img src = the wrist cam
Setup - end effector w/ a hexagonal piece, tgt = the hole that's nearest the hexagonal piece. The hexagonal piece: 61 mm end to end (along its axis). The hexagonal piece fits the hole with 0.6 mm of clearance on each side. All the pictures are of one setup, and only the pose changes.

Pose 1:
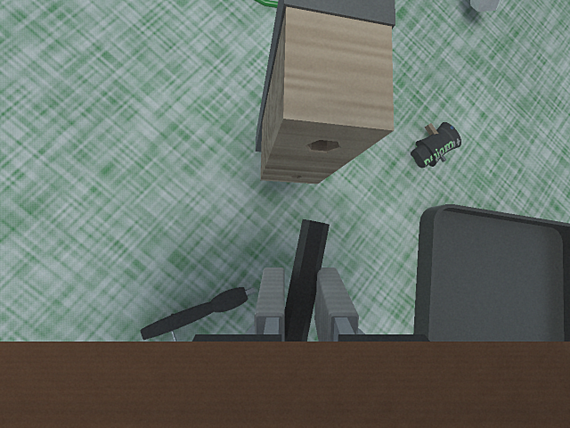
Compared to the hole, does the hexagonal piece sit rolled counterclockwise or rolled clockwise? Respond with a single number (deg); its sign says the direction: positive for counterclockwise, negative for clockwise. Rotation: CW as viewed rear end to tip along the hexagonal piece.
11
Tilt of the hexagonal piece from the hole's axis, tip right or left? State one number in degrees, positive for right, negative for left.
10
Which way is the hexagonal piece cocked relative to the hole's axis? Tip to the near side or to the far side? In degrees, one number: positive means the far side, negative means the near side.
-3
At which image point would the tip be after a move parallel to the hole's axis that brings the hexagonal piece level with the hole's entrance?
(316,155)
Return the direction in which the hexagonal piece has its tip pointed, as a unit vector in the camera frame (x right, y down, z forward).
[0.20, -0.98, 0.04]

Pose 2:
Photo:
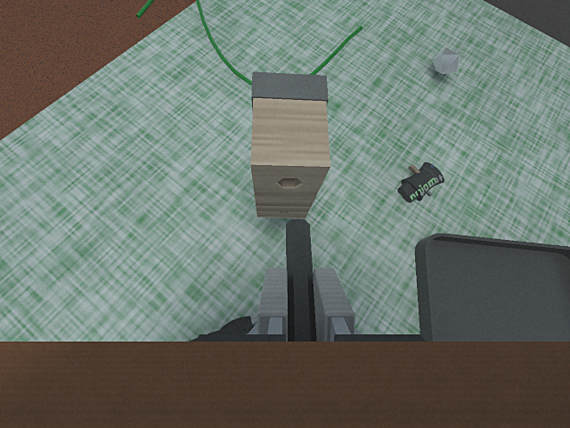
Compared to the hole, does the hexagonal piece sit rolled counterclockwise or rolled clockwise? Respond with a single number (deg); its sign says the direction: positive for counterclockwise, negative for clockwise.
4
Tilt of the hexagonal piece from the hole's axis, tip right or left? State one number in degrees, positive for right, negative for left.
-1
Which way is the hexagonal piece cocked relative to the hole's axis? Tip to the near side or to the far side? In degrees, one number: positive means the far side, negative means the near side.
14
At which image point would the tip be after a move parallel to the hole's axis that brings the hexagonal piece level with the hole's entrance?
(296,179)
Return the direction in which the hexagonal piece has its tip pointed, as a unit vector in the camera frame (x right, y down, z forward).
[-0.01, -0.85, 0.52]

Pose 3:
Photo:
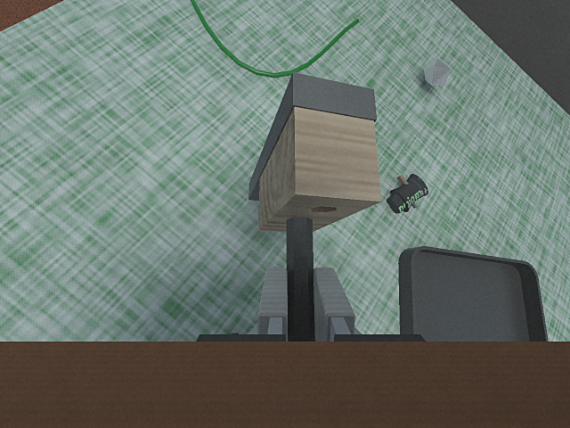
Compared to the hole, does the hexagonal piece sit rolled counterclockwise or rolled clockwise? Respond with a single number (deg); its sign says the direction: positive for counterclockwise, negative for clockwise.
15
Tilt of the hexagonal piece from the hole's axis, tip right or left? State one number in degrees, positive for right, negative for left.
0
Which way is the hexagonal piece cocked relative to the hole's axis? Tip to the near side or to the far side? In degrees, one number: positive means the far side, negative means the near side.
0
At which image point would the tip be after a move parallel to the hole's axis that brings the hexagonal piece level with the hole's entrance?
(299,208)
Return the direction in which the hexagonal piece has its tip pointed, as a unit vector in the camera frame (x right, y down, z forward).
[0.00, -0.97, 0.23]

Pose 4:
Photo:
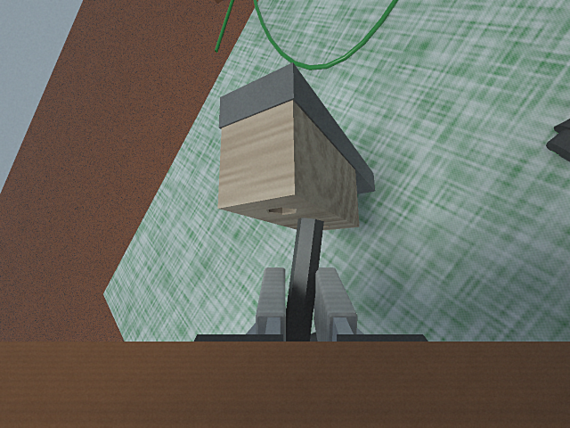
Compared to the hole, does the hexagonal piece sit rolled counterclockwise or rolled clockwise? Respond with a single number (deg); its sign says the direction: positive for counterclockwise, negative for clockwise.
-14
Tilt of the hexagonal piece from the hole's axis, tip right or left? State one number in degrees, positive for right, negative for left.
9
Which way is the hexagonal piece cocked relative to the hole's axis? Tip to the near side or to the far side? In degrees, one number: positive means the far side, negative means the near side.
-4
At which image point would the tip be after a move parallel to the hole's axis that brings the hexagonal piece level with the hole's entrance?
(310,209)
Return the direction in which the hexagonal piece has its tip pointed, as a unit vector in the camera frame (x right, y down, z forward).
[0.14, -0.98, 0.14]

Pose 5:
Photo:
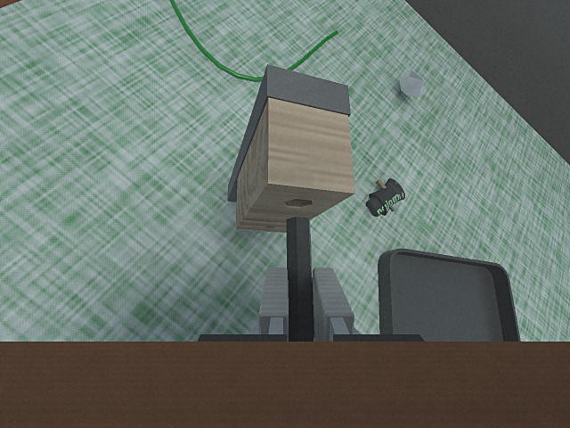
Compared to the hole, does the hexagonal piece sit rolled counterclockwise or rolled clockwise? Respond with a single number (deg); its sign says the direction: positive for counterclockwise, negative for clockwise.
0
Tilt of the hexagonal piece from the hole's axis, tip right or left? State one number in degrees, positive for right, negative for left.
0
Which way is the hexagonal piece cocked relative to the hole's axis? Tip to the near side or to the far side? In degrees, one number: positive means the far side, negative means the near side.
0
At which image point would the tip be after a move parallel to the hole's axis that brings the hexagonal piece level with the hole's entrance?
(297,204)
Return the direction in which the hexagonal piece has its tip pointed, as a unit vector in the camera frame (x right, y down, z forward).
[-0.01, -0.96, 0.28]

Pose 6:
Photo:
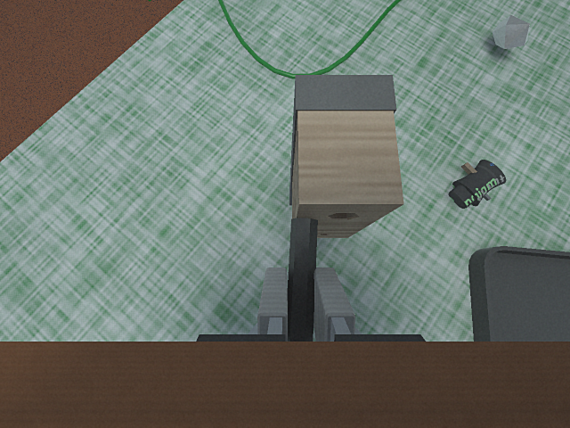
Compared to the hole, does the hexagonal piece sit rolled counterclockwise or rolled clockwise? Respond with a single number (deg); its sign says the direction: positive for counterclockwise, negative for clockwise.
9
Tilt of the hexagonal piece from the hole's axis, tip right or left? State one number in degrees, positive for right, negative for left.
4
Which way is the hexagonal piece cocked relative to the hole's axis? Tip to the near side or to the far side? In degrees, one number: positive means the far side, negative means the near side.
-5
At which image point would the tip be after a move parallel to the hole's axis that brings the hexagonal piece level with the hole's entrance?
(304,217)
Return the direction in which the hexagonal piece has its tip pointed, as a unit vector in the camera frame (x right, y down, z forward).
[0.06, -0.99, 0.15]

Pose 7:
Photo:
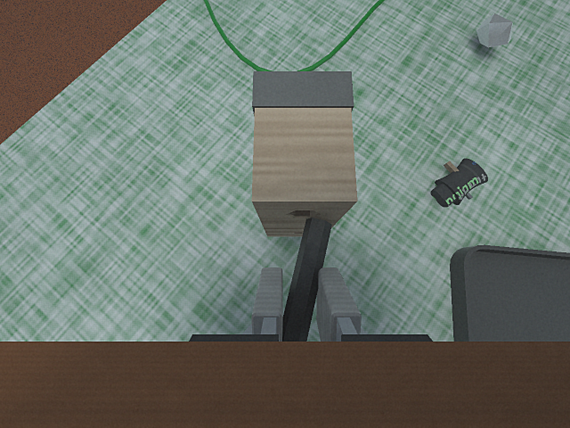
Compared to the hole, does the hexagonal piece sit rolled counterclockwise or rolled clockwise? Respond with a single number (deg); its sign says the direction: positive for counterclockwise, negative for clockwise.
9
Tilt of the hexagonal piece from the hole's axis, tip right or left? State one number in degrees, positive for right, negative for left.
14
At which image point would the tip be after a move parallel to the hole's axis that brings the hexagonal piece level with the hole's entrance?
(318,217)
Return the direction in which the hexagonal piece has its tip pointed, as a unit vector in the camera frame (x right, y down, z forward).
[0.25, -0.94, 0.22]

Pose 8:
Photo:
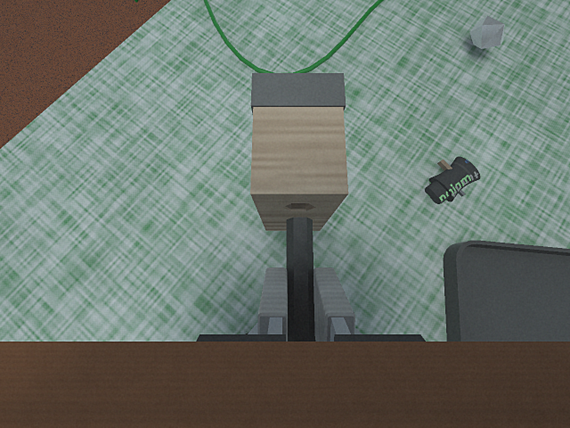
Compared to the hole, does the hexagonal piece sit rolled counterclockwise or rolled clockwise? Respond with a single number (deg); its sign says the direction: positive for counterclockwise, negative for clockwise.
0
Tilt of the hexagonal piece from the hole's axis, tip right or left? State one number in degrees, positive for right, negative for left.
0
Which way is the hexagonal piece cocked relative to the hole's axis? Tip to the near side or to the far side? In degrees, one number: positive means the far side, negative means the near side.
0
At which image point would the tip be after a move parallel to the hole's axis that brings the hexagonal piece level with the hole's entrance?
(299,207)
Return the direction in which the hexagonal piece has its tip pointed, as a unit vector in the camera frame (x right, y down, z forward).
[0.00, -0.97, 0.23]
